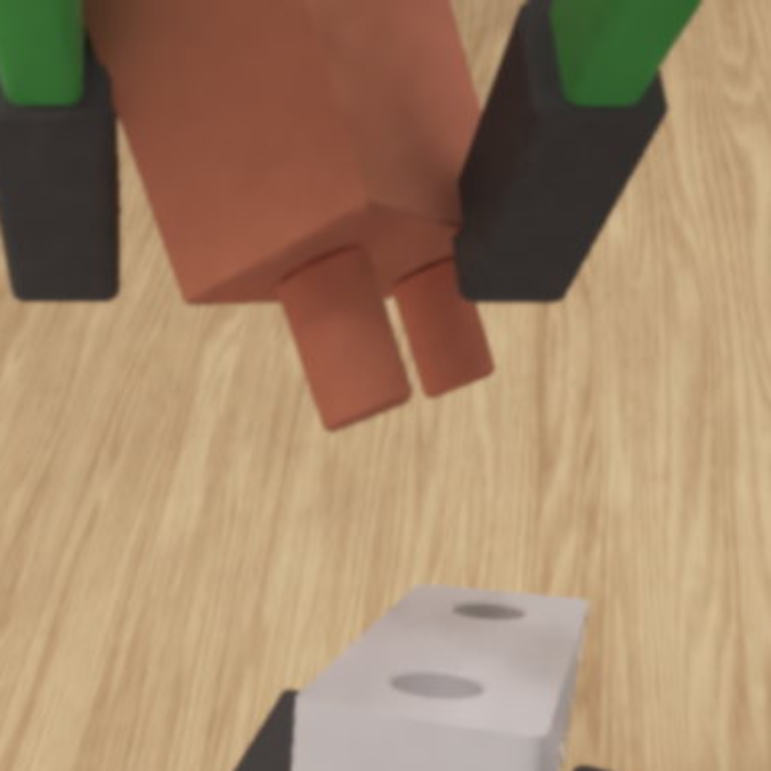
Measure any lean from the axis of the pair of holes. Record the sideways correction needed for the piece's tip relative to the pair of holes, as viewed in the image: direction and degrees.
Left, 23°

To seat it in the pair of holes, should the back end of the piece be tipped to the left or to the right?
right

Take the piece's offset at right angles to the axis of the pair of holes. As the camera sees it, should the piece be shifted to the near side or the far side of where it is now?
the far side

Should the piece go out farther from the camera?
Yes

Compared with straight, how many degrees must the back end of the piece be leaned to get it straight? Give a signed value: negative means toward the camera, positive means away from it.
-3°

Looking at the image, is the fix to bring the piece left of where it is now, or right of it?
The fix is to bring it right.

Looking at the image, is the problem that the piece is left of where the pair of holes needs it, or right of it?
It's left of it.

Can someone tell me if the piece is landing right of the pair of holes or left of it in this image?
It's landing left of it.
